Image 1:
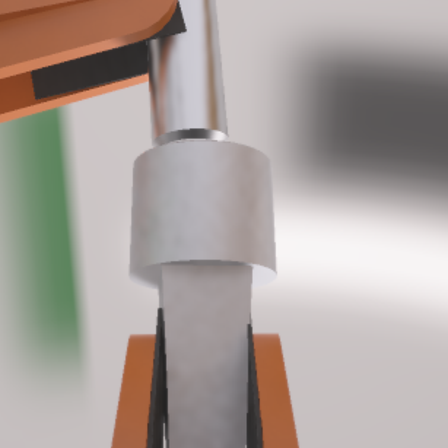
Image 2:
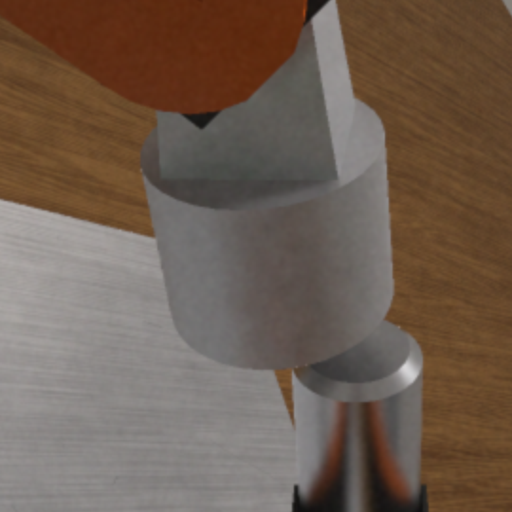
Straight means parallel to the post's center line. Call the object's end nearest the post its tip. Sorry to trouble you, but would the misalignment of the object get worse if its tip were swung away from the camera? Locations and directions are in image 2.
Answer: Yes
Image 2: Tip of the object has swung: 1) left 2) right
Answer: 2
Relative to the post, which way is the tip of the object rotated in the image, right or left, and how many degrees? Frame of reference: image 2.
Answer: Right, 3 degrees
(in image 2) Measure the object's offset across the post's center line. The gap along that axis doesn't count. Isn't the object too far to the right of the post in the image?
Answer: No
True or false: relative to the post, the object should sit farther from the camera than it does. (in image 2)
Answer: False
